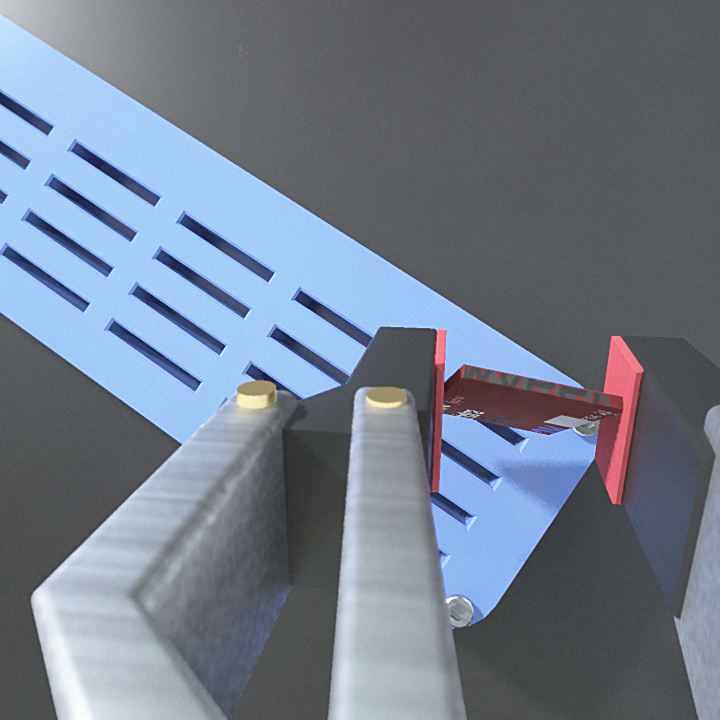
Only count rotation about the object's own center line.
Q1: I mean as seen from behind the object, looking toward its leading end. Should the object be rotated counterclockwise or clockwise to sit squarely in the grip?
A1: Counterclockwise
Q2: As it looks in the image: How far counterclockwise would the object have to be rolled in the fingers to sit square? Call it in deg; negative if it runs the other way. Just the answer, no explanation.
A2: 7
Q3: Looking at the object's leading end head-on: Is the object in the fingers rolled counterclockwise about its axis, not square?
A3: Yes
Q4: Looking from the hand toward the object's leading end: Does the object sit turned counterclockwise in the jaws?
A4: No
